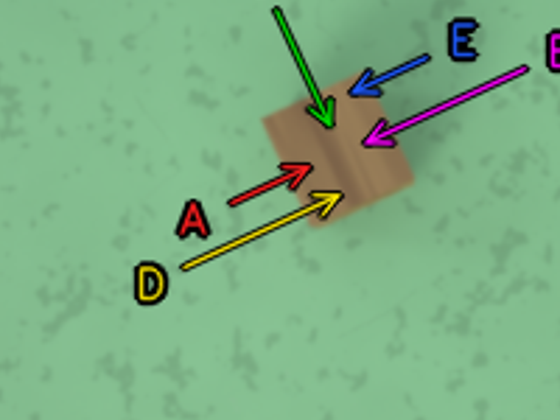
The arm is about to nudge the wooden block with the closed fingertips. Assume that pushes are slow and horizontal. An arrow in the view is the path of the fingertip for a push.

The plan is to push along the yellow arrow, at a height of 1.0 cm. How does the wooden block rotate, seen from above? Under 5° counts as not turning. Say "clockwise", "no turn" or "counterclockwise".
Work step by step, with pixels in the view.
The push goes from (183, 267) to (338, 195).
In the view, it goes mostly right.
The center of mass is at (341, 153).
The push's line passes below the center of mass.
Pushing right, below the center of mass, turns it counterclockwise.
Answer: counterclockwise
